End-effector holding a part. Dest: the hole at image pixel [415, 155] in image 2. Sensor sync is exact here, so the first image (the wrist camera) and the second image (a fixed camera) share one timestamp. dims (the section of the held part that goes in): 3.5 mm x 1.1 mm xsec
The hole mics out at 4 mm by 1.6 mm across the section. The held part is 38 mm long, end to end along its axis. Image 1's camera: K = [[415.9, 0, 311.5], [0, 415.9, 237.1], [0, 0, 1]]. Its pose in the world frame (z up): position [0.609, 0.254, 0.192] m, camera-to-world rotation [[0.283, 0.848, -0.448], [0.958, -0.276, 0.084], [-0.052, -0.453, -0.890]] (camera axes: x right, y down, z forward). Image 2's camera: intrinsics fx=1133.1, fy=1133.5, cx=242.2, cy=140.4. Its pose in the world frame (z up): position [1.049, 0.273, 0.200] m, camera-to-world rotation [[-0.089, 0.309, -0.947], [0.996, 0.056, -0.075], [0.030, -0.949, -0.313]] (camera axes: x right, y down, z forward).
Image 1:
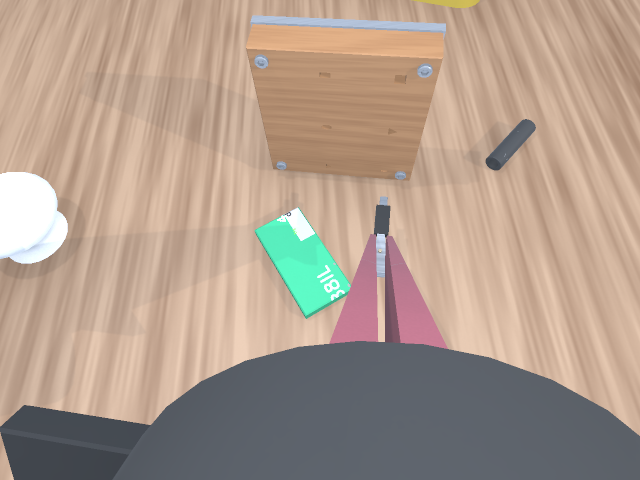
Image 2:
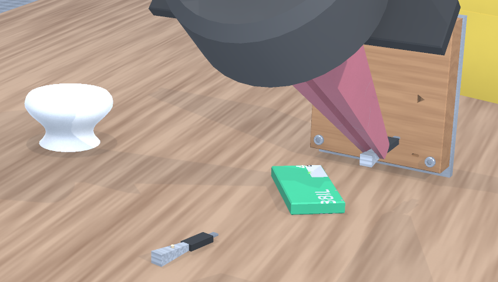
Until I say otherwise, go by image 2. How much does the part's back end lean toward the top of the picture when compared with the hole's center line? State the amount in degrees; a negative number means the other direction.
-1.9

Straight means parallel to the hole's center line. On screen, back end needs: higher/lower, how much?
Higher, 1.9°

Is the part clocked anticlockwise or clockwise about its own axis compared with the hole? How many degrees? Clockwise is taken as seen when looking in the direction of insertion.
Unclear from this view: probably between 28.0° clockwise and 7.0° anticlockwise. A closer look or another angle would help.

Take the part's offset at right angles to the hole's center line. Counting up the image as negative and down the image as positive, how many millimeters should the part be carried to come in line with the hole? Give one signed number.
+17 mm

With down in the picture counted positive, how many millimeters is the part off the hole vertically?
-17 mm

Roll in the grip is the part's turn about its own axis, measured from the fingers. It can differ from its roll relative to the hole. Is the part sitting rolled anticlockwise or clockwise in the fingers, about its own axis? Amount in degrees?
Can't tell exactly from this view: probably between 17.0° clockwise and 19.0° anticlockwise. A closer look or another angle would help.

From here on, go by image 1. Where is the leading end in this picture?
(383, 197)

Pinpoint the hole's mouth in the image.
(384, 170)

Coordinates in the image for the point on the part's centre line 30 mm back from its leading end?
(379, 258)

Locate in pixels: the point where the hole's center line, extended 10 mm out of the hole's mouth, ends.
(383, 187)

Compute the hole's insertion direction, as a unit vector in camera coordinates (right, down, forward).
[0.14, -0.89, 0.44]

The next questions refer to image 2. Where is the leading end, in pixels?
(397, 137)

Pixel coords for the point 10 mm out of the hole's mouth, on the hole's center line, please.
(408, 160)

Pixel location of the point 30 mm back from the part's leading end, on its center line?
(372, 155)

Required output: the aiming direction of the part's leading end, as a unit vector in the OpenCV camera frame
[0.50, -0.29, 0.82]

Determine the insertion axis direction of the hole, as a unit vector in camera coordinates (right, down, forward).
[0.49, -0.26, 0.83]

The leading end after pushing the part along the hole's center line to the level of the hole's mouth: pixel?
(417, 123)

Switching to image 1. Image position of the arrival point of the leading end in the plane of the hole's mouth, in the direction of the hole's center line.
(387, 150)
